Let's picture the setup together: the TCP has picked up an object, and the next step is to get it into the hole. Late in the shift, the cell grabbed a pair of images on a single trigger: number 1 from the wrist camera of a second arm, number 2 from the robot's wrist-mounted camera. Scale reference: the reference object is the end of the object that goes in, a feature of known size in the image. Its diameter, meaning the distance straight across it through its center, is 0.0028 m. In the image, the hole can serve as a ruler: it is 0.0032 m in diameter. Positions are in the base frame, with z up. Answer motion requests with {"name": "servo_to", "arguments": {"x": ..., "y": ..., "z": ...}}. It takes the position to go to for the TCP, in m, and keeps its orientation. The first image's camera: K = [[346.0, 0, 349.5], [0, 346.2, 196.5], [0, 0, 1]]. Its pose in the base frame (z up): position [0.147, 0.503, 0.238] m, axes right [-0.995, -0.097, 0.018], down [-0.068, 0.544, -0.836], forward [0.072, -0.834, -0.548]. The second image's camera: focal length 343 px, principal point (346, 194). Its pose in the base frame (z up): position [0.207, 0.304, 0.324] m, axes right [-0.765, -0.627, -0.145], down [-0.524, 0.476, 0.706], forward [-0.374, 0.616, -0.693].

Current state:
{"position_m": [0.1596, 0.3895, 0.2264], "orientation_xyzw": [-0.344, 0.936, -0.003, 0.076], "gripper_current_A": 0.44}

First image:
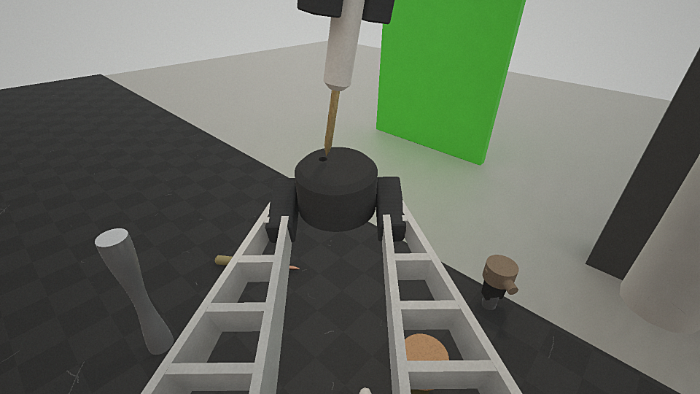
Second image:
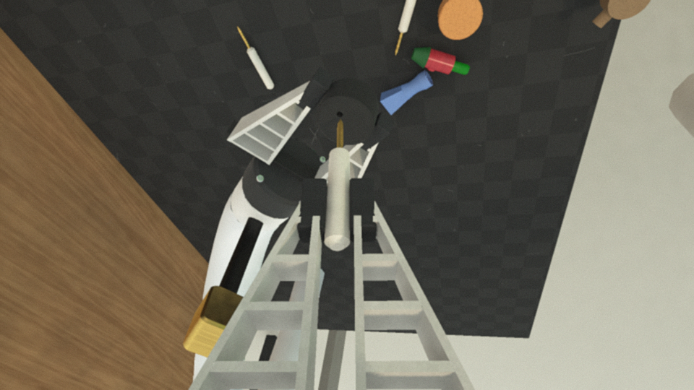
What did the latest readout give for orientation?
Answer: [-0.344, 0.936, -0.003, 0.076]
